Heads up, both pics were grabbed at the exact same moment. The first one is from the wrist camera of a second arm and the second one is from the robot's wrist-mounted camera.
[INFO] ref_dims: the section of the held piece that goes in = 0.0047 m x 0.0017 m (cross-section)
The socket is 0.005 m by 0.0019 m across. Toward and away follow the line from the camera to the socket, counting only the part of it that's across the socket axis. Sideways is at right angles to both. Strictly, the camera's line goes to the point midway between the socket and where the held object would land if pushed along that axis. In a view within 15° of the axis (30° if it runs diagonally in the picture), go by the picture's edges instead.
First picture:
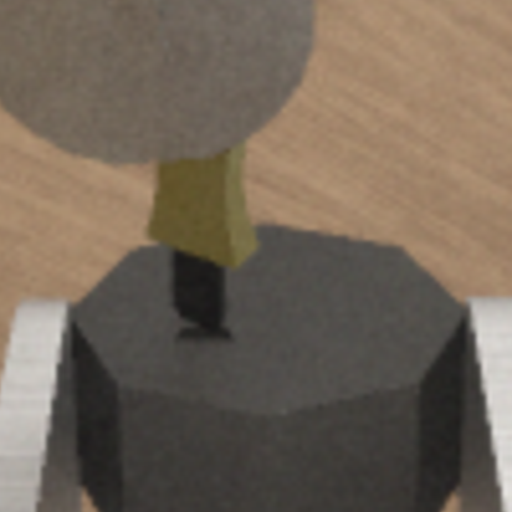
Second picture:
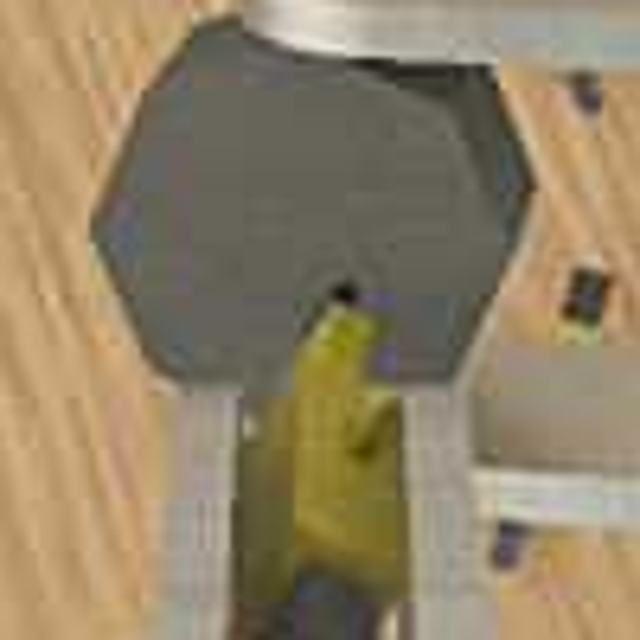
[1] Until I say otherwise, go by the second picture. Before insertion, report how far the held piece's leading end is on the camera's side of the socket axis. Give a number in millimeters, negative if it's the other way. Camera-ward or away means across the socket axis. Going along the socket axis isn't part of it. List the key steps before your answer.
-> The second picture: tip at (325, 311), socket at (343, 310)
The first picture: tip at (203, 322), socket at (204, 334)
Let g be the gap along the axis, d the offset away from the second picture's camera, and s the offset to the right in the second picture
s ≈ -1.2 mm
In the second picture it looks 0.7 mm out along the axis: 0.43 g + 0.9 d + 0.01 s = 0.7
In the first picture it looks 0.9 mm out along the axis: 0.87 g + 0.2 d - 0.45 s = 0.9
Solving: g = 0.3 mm, d = 0.7 mm
Answer: -0.7

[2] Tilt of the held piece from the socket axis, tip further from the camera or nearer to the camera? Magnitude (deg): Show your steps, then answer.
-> Tip at (325, 311)
30 mm back along its center line: (320, 497)
If it were straight, that would be at (240, 493)
The difference has a component of 26.8 px nearer to the camera
At about 13.43 px/mm, that's 26.8 / 13.43 = 2.0 mm
Its tail end leans asin(2.0 / 30) = 4° that way, so its tip points further from the camera
Answer: Further, 4 degrees

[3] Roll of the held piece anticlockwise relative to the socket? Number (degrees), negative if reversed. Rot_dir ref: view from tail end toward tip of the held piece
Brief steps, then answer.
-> Across its tip, its midline runs from (319, 308) to (332, 315)
Matched to the socket, that would run from (318, 311) to (333, 312)
So it's rolled about 30° clockwise
Answer: -30

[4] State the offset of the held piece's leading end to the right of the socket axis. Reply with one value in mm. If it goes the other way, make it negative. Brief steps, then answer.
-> Tip at (325, 311), socket at (343, 310)
Gap along the axis ≈ 0.3 mm
Pushed straight in, it lands at (326, 310)
Its miss has a component of 15.5 px to the left
Scale that way ≈ 13.38 px/mm
Offset = 15.5 / 13.38 = 1.2 mm
Answer: -1.2

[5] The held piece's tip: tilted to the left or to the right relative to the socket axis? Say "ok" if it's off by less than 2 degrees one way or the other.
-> Left

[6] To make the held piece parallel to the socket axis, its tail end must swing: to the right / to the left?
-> Left

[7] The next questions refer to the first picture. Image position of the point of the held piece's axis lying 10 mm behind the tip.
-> (200, 222)

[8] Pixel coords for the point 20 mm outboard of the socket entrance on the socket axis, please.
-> (199, 103)

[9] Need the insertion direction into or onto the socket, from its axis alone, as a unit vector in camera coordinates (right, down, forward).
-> [0.03, 0.90, 0.44]

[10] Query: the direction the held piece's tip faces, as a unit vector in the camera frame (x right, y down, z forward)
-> [0.04, 0.81, 0.59]

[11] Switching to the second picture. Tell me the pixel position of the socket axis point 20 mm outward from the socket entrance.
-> (291, 425)

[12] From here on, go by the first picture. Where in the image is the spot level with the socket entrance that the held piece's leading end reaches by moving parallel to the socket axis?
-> (203, 326)
